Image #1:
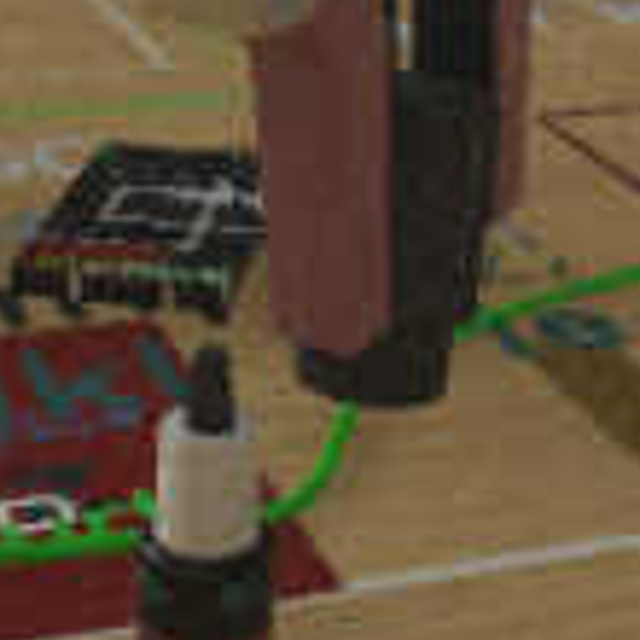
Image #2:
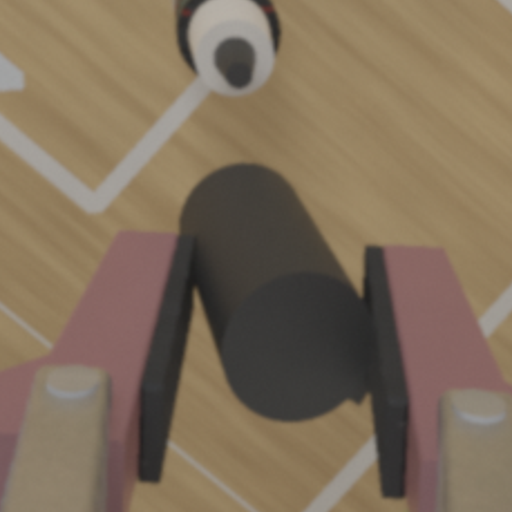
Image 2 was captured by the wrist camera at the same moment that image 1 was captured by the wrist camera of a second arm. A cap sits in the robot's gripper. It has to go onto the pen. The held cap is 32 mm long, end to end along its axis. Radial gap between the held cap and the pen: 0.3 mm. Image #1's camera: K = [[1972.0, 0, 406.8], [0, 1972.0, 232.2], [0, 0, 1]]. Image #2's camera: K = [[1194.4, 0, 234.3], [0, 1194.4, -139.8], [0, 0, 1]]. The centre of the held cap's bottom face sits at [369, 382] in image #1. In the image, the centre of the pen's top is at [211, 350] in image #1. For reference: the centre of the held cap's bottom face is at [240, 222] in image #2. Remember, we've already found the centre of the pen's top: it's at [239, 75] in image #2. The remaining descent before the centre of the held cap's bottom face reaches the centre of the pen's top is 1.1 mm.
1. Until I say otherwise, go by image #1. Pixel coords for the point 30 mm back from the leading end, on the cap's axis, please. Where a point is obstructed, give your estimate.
[404, 107]
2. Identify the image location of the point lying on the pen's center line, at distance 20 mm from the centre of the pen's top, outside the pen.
[216, 180]
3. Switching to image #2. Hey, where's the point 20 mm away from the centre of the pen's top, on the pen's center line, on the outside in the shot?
[250, 123]
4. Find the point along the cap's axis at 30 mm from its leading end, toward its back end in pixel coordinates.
[293, 336]
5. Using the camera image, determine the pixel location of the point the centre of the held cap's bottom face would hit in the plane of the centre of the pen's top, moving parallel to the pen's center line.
[240, 219]
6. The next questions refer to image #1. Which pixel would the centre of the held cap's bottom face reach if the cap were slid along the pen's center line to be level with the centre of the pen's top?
[368, 391]
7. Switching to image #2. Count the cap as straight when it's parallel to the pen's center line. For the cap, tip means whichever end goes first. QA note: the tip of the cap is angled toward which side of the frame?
Left
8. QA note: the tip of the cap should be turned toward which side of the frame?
Right
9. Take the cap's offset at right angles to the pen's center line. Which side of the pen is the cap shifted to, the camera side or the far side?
The far side, 19.0 mm.
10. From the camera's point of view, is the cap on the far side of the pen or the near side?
The far side
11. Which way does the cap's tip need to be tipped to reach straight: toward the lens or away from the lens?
Away from the lens, by 2.3°.
